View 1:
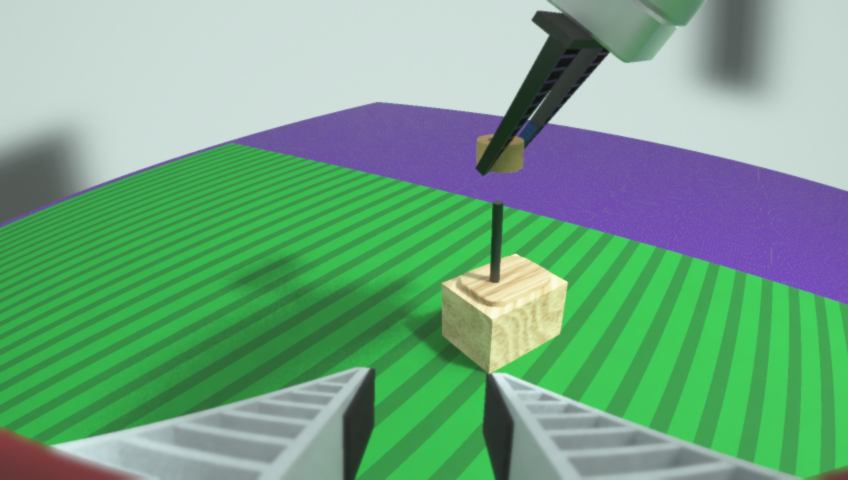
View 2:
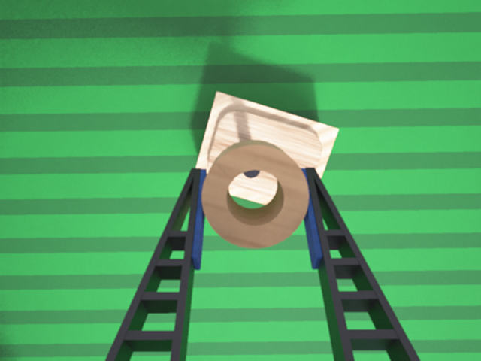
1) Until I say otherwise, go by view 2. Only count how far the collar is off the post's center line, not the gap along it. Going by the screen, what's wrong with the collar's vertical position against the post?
It's low
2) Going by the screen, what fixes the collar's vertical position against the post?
Bring it higher
